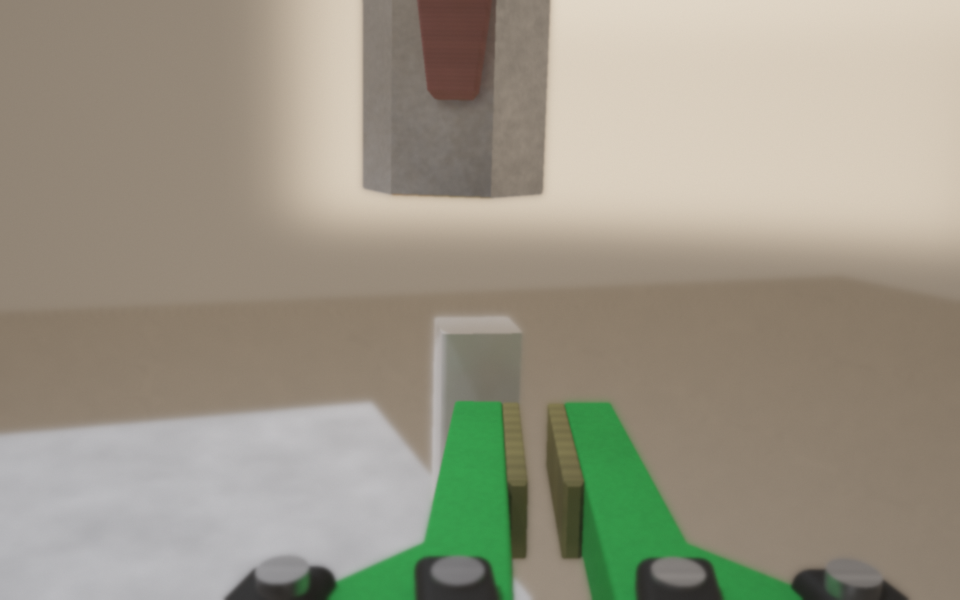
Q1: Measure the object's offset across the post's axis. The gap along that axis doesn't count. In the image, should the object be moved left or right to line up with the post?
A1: Right
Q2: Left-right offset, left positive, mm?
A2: 4.4 mm
